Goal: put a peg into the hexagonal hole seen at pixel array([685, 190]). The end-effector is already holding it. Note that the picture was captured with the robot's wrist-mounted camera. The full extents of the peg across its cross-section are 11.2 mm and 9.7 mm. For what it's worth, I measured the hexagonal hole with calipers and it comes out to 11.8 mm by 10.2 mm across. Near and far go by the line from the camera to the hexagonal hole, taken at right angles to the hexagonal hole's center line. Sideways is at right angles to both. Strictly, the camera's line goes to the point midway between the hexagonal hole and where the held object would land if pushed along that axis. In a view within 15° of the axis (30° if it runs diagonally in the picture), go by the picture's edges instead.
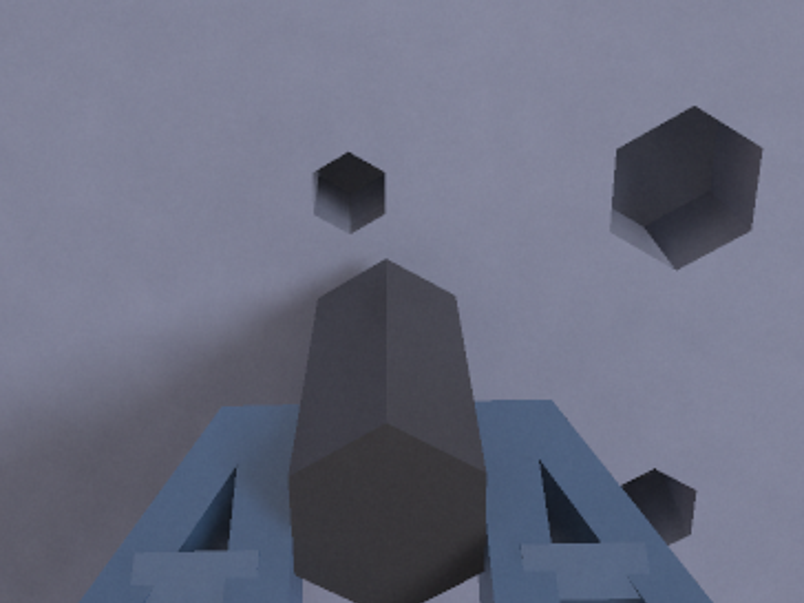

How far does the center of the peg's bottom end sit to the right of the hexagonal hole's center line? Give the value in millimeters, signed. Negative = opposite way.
-23.1

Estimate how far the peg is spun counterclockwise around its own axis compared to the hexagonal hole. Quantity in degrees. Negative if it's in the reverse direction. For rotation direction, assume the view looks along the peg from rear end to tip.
+0.8

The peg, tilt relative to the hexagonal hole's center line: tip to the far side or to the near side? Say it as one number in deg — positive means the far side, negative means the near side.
+1.9

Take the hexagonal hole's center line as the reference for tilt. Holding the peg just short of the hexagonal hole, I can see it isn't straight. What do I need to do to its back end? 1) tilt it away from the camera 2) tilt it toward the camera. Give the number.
1

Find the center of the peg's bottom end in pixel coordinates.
x=387, y=334

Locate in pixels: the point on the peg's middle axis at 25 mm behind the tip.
x=388, y=501

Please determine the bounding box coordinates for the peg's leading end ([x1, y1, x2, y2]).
[318, 263, 455, 402]

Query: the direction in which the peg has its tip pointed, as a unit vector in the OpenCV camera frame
[-0.01, -0.42, 0.91]

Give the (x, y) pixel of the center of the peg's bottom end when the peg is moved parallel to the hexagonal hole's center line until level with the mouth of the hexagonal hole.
x=386, y=320
